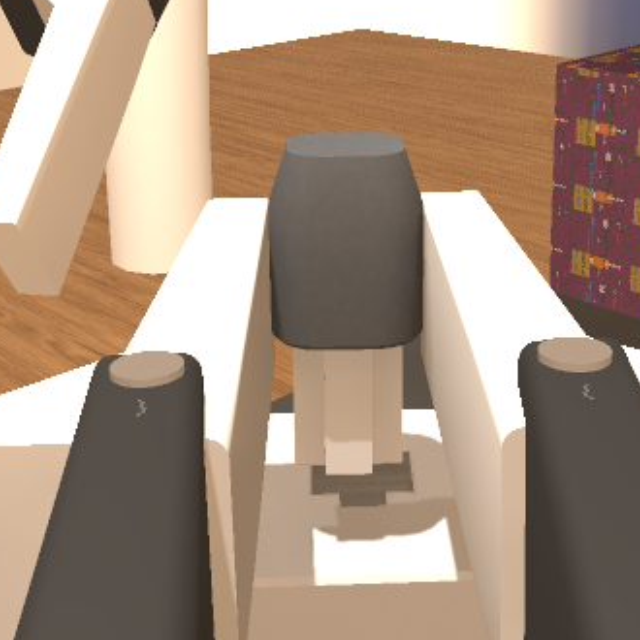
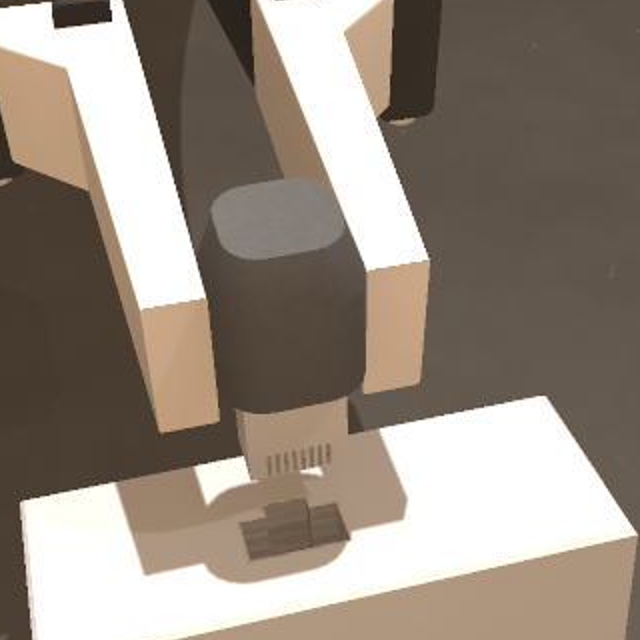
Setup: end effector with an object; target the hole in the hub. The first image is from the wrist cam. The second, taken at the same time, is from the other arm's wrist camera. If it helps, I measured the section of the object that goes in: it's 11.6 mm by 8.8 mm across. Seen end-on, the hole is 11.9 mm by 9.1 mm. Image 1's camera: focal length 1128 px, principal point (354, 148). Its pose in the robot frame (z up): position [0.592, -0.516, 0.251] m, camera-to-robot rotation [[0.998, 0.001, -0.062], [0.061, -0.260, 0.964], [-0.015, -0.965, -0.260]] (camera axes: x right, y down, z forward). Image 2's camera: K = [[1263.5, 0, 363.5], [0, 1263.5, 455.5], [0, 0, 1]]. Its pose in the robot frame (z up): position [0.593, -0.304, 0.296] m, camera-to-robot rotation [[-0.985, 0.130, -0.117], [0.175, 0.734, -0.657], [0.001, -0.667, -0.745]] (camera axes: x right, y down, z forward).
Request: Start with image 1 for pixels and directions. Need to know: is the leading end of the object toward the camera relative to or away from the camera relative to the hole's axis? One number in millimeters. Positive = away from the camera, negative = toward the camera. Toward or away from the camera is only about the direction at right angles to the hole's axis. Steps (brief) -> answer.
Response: Image 1: tip at (347, 451), hole at (361, 472)
Image 2: tip at (293, 451), hole at (294, 531)
Let g be the gap along the axis, d the offset away from image 1's camera, and s the offset to the right in image 1
s ≈ -1.5 mm
In image 1 it looks 2.3 mm out along the axis: 0.76 g + 0.65 d = 2.3
In image 2 it looks 9.4 mm out along the axis: 0.74 g - 0.66 d - 0.08 s = 9.4
Solving: g = 7.7 mm, d = -5.4 mm
Answer: -5.4
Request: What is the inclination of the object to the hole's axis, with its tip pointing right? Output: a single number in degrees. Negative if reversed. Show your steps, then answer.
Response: Tip at (347, 451)
30 mm back along its center line: (345, 190)
If it were straight, that would be at (344, 212)
The difference has a component of 1.2 px right
At about 9.73 px/mm, that's 1.2 / 9.73 = 0.1 mm
Its tail end leans asin(0.1 / 30) = 0° that way
Answer: 0
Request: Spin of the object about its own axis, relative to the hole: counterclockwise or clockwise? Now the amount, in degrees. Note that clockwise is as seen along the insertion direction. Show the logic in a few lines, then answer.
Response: Across its tip, its midline runs from (295, 452) to (399, 449)
Matched to the hole, that would run from (295, 452) to (399, 449)
So it's rolled about 0°
Answer: 0°
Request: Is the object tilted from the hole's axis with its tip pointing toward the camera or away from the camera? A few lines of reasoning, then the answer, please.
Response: If it were straight, the object would be seen about 50° from end-on
It's seen about 62° from end-on
Its tail end leans 62 - 50 = 12° away from the camera, so its tip points toward the camera
Answer: Toward
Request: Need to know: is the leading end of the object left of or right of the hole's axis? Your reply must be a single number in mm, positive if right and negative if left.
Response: -1.5
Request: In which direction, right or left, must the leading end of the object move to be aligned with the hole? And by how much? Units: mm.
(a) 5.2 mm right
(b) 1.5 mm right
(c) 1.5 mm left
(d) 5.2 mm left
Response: b
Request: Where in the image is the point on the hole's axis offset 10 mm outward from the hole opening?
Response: (360, 404)
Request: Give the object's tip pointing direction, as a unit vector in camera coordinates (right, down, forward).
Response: [0.01, 0.97, 0.23]
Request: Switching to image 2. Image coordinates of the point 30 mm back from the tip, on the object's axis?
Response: (280, 257)
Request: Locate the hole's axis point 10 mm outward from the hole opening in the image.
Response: (287, 465)
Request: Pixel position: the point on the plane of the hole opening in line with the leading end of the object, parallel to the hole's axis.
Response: (298, 500)
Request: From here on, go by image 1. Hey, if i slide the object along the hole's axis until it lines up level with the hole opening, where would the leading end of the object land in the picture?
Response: (348, 504)
